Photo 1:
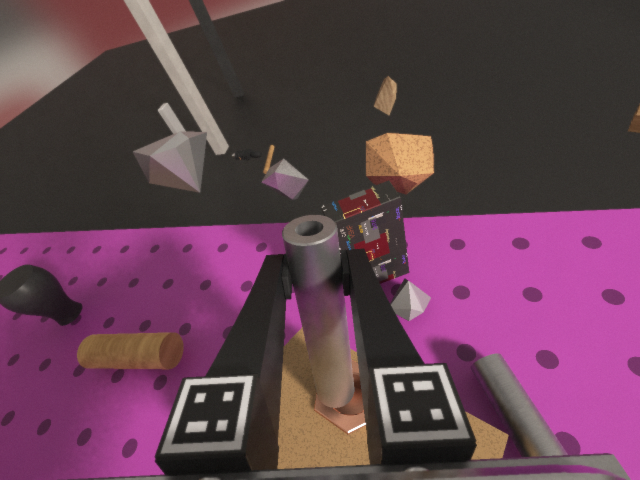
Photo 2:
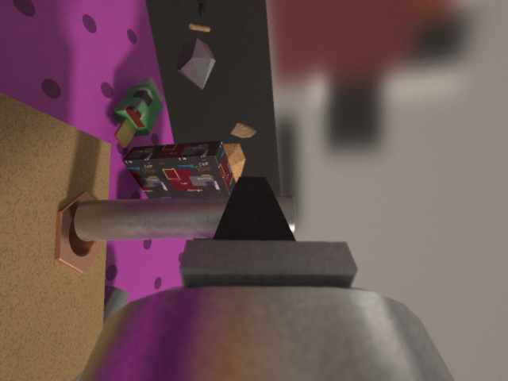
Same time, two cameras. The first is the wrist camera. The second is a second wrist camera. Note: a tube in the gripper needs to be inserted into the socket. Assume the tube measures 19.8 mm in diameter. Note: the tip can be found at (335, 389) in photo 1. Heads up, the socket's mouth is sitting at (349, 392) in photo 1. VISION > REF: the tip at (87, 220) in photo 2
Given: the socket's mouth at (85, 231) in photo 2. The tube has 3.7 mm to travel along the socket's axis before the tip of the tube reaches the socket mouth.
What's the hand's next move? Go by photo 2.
Shift the tube 5 mm toward the bottom of the picture and 5 mm away from the viewer. Then push it straight in.

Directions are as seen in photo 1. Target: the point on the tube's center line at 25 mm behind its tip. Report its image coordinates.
(330, 359)

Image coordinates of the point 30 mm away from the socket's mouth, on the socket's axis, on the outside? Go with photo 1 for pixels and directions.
(347, 356)

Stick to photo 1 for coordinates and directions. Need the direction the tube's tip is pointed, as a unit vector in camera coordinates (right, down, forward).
[0.12, 0.82, 0.56]

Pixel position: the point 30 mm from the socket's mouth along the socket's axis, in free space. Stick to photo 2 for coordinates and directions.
(145, 231)

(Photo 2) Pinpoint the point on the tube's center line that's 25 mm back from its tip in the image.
(139, 219)

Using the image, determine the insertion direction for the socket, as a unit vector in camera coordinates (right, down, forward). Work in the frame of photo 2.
[-1.00, -0.01, -0.02]

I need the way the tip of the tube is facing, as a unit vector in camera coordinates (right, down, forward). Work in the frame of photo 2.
[-1.00, 0.03, -0.01]

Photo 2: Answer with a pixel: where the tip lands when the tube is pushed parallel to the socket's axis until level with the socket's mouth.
(80, 220)

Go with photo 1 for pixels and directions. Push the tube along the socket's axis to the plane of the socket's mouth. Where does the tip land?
(335, 393)
